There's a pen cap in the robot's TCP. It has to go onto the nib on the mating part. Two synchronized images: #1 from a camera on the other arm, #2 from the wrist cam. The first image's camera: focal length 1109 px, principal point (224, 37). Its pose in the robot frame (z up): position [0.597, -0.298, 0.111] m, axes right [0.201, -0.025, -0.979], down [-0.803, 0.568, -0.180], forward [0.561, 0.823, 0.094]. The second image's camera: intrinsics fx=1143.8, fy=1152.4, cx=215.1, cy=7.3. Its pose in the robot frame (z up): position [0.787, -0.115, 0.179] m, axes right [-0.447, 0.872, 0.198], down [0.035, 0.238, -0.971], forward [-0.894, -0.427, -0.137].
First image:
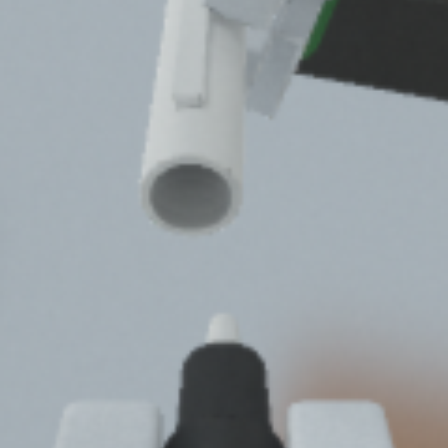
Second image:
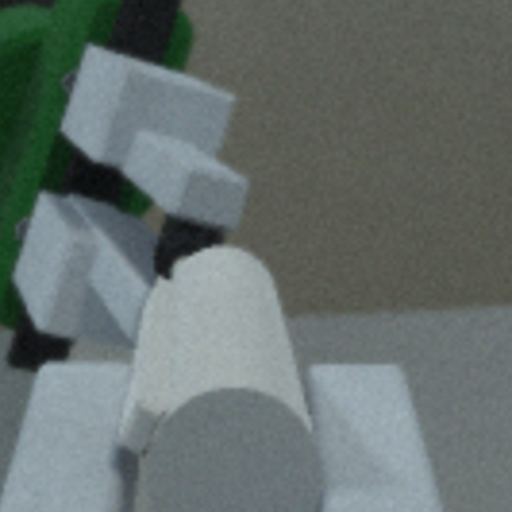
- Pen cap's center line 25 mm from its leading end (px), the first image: (199, 94)
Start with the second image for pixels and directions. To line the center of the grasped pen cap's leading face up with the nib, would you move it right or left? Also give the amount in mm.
5.2 mm left
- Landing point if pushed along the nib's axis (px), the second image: (221, 261)
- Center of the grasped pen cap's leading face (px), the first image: (190, 197)
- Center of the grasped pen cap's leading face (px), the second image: (221, 301)
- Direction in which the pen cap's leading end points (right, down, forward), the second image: [-0.01, 0.00, 1.00]
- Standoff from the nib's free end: 26.4 mm
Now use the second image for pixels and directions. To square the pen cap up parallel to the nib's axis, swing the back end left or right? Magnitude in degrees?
1.0 degrees left
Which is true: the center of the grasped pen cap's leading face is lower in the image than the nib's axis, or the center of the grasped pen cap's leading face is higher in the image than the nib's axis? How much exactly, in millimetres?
2.9 mm higher
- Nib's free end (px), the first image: (223, 323)
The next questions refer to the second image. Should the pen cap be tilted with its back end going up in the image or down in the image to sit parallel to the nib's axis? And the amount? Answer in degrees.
1.9 degrees up
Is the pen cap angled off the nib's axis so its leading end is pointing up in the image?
Yes
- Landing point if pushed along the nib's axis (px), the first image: (184, 350)
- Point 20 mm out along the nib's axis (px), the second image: (181, 312)
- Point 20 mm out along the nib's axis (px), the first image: (223, 204)
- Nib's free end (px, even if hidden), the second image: (186, 281)
